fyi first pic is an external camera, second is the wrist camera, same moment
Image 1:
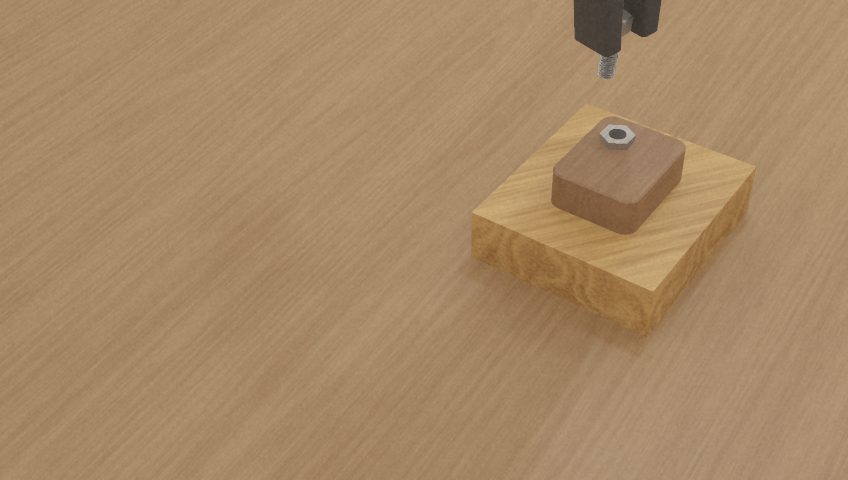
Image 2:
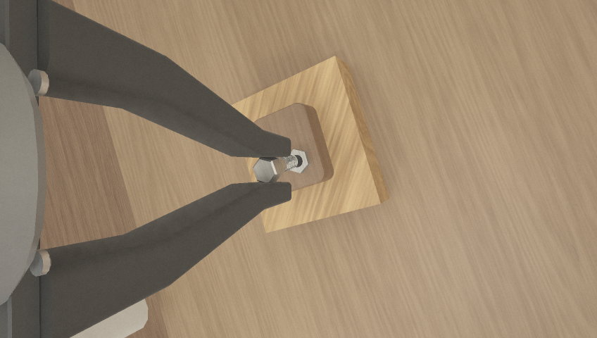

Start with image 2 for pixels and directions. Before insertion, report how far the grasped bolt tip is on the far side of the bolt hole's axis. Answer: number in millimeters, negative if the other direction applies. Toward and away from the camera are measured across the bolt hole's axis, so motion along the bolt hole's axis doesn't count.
-10.6

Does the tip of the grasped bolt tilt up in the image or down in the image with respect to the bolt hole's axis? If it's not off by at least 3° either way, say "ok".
Up

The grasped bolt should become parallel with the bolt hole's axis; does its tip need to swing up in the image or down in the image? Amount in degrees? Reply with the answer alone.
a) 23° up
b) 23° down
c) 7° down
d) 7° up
c
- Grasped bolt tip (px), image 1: (605,75)
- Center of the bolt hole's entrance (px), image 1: (617,134)
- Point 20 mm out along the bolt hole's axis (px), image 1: (621,98)
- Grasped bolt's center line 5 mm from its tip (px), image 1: (607,65)
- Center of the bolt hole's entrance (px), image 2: (296,161)
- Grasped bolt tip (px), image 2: (292,161)
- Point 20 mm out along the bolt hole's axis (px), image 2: (281,162)
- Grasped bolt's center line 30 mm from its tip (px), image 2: (264,170)
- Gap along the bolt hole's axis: 27.0 mm
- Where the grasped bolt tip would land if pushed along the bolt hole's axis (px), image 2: (311,160)
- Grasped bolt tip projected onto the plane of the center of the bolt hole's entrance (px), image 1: (600,123)

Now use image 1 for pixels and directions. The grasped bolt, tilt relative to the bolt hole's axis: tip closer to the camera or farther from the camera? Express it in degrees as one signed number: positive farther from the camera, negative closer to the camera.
-5
